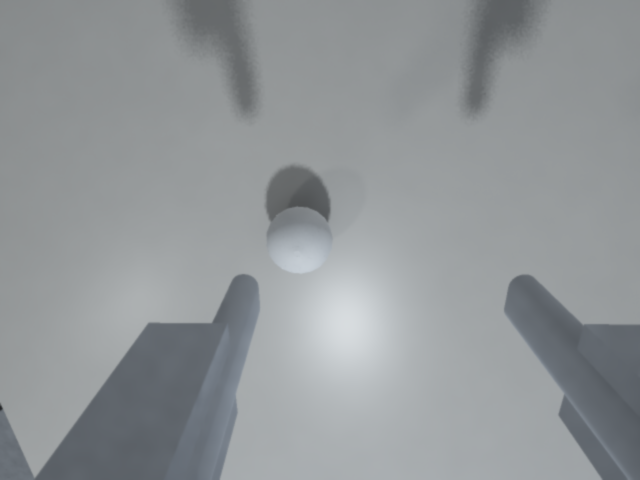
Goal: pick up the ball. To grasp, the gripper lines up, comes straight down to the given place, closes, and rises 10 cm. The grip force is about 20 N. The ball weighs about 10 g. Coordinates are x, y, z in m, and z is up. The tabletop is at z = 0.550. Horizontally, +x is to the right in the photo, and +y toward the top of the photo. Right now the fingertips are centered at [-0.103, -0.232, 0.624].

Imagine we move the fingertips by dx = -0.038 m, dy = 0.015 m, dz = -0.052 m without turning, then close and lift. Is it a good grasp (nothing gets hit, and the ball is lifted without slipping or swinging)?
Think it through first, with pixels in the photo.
Open fingertips: [192, 209] and [377, 208]
Their height above the table: 0.022 m
Way in: clear.
The fingers overlap it by 0.007 m from their tips.
They only catch its edge, so the first finger pushes it aside.
Answer: No.
